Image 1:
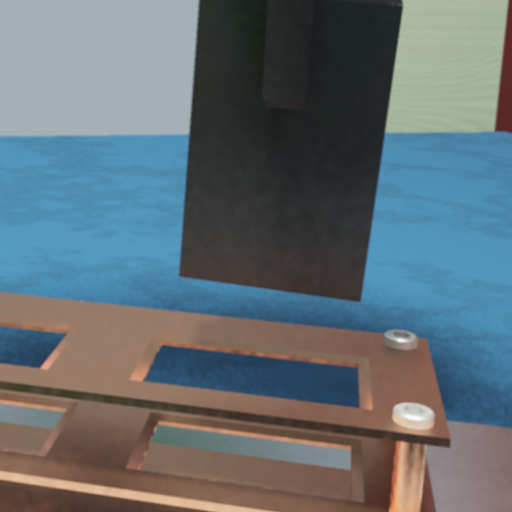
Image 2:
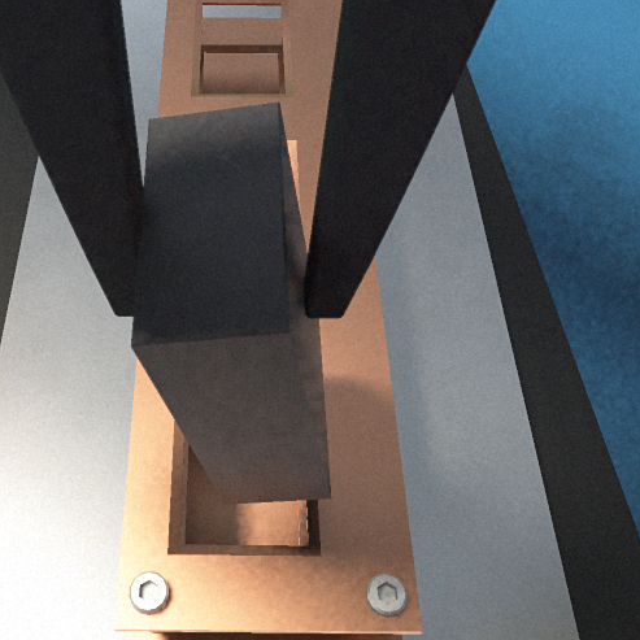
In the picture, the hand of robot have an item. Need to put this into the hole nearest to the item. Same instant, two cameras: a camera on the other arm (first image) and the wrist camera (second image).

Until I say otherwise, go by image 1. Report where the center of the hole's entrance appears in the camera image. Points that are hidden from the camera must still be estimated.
[253, 368]
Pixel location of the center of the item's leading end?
[271, 269]
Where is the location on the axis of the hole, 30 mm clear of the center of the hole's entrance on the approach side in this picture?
[264, 213]
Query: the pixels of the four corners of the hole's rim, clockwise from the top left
[162, 337], [358, 359], [360, 403], [142, 377]
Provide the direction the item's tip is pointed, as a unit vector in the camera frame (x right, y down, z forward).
[-0.03, 0.93, 0.36]
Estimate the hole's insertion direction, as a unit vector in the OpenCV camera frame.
[-0.03, 0.98, 0.18]
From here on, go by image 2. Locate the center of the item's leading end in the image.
[275, 405]
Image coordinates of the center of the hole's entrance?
[243, 440]
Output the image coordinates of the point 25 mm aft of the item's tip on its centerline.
[251, 334]
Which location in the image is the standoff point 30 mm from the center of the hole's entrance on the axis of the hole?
[247, 361]
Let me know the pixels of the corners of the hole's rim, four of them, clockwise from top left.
[187, 350], [299, 351], [309, 544], [179, 543]
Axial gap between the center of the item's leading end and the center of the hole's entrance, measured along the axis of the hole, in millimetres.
18.1 mm
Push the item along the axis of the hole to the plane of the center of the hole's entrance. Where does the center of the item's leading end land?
[270, 449]
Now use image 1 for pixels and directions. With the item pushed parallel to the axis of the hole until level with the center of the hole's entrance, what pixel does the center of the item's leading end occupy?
[265, 360]
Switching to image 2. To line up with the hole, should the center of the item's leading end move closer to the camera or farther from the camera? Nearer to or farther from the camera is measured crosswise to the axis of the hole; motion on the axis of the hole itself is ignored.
farther
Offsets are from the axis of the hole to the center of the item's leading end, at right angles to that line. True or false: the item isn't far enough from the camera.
True
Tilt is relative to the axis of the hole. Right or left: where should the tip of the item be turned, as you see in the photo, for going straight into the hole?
left
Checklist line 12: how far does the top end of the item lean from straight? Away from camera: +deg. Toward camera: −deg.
-3°
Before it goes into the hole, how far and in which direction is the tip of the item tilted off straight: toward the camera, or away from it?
3° away from the camera
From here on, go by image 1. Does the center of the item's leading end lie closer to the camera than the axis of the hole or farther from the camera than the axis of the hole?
farther
